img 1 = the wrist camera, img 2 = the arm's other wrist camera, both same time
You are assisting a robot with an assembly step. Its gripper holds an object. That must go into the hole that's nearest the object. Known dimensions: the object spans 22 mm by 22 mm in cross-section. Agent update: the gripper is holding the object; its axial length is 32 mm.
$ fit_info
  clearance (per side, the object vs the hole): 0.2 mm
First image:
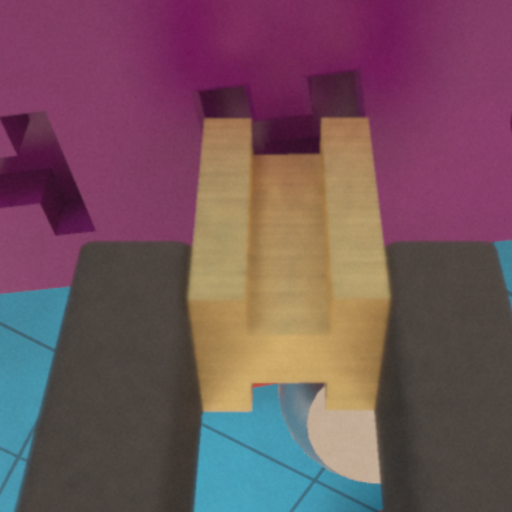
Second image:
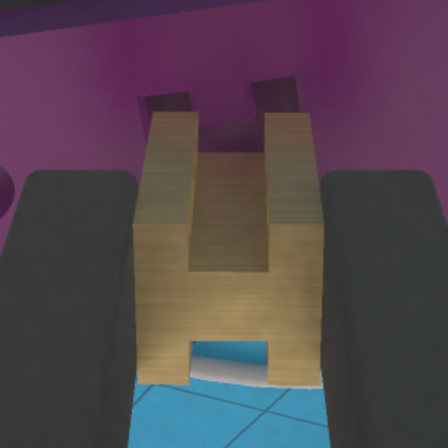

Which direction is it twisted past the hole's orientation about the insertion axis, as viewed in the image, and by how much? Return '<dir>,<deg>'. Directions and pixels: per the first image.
clockwise,8
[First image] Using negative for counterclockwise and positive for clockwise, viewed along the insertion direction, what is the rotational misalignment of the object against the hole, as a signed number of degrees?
+8°
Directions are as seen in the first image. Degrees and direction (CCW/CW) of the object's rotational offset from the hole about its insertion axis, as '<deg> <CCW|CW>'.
8 CW
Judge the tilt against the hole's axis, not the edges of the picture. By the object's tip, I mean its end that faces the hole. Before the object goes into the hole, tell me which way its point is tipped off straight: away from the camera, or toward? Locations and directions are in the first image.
Toward
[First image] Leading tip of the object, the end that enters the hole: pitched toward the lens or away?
Toward the lens
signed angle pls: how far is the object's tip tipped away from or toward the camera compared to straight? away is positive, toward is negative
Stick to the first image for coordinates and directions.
-2°
